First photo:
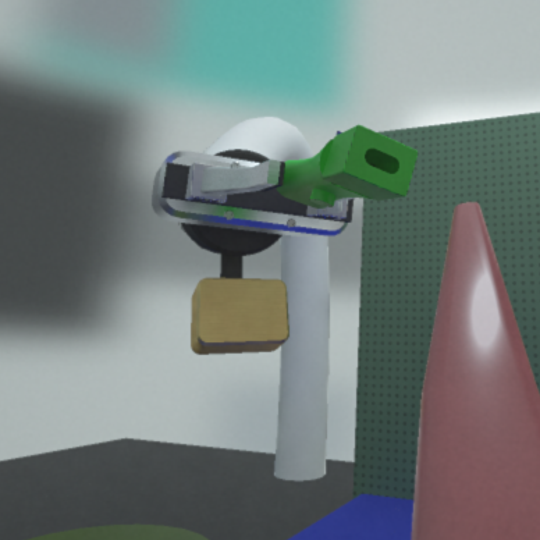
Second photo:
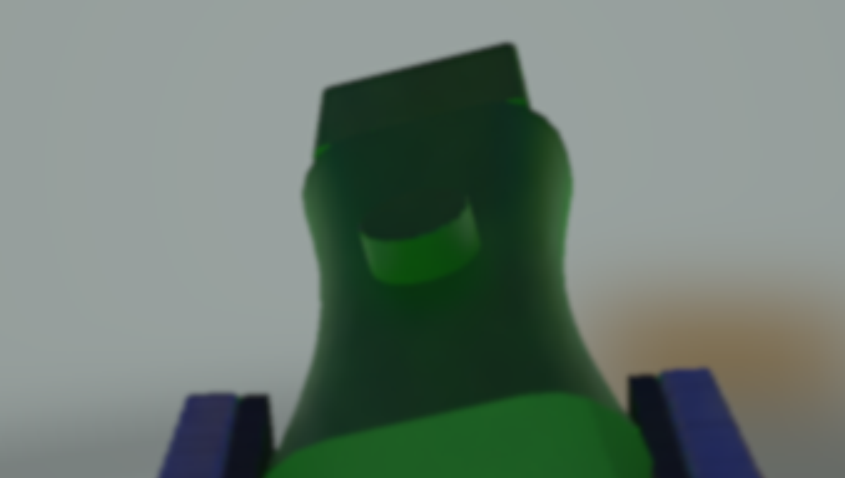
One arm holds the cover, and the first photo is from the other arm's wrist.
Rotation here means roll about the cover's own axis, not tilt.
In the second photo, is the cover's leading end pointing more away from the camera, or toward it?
Away

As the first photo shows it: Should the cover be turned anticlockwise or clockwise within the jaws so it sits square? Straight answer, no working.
Anticlockwise

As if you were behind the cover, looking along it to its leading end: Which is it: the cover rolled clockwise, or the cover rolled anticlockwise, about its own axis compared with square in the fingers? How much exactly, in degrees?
Anticlockwise, 11 degrees
